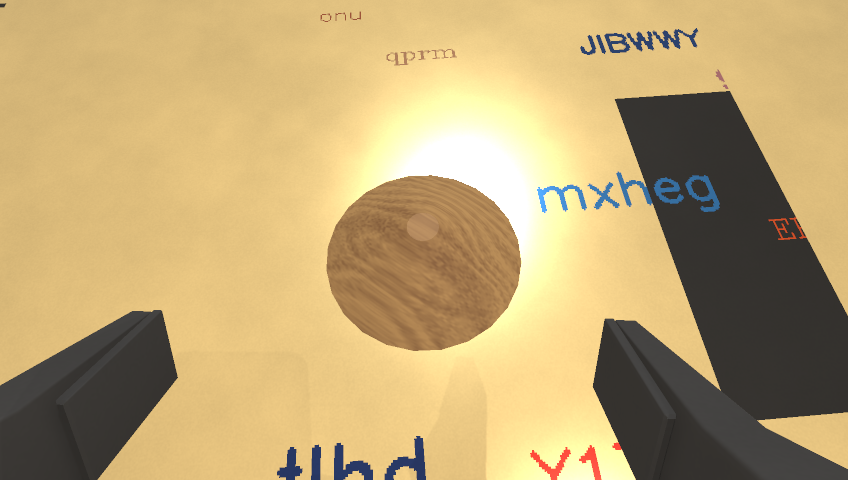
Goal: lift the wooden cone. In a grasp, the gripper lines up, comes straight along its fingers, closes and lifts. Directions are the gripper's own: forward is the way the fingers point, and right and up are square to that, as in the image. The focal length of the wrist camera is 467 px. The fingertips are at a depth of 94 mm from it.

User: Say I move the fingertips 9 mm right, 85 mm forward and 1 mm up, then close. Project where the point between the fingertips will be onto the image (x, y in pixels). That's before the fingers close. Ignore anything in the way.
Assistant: [432, 210]

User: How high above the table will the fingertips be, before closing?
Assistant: 14 mm

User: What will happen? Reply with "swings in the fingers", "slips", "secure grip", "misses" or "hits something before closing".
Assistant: slips

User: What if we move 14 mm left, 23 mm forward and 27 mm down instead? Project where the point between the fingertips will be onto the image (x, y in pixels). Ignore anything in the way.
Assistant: [343, 380]
